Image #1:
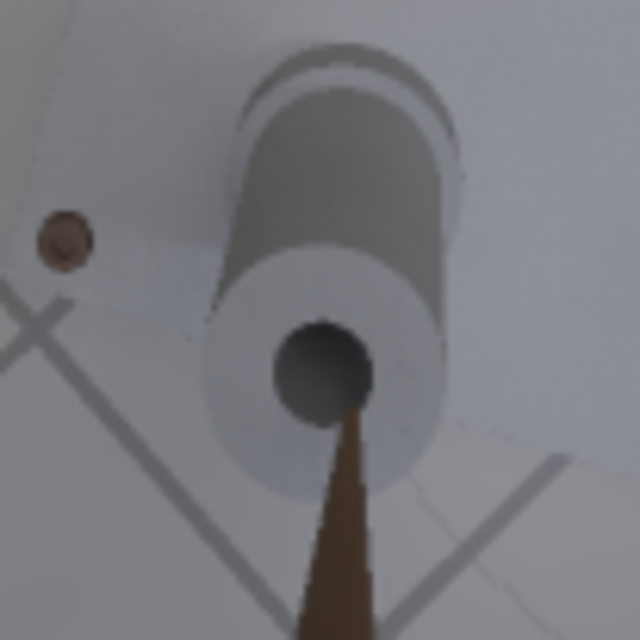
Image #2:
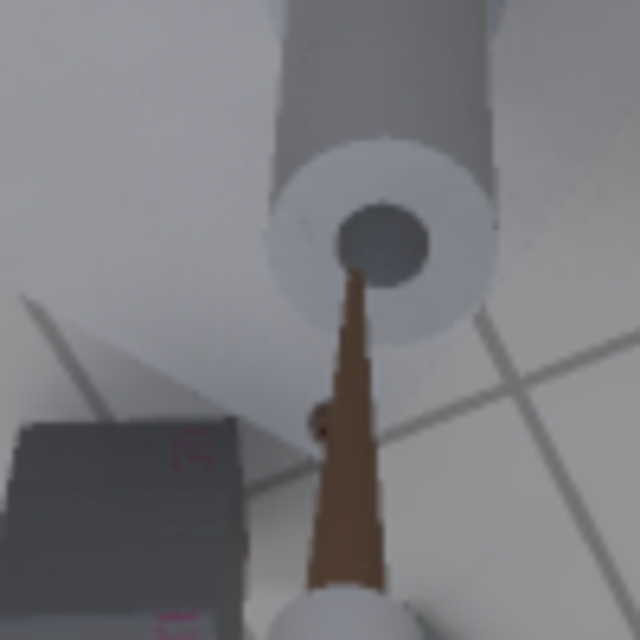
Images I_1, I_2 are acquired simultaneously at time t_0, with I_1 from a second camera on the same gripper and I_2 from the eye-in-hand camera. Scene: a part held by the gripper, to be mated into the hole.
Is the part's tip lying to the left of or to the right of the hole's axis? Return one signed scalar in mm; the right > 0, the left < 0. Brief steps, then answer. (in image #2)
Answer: Tip at (355, 275), hole at (382, 246)
Gap along the axis ≈ 6.8 mm
Pushed straight in, it lands at (356, 233)
Its miss has a component of 26.3 px to the left
Scale that way ≈ 12.09 px/mm
Offset = 26.3 / 12.09 = 2.2 mm
Answer: -2.2
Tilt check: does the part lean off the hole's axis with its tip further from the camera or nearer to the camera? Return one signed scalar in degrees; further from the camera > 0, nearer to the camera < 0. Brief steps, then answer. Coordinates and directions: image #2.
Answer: Tip at (355, 275)
30 mm back along its center line: (349, 488)
If it were straight, that would be at (349, 488)
The difference has a component of 0.0 px nearer to the camera
At about 11.6 px/mm, that's 0.0 / 11.6 = 0.0 mm
Its back end leans asin(0.0 / 30) = 0° that way
Answer: 0
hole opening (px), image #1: (323, 374)
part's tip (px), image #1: (351, 415)
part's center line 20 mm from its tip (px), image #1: (343, 530)
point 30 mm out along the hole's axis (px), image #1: (305, 542)
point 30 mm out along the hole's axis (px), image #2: (380, 448)
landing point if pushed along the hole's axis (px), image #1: (354, 381)
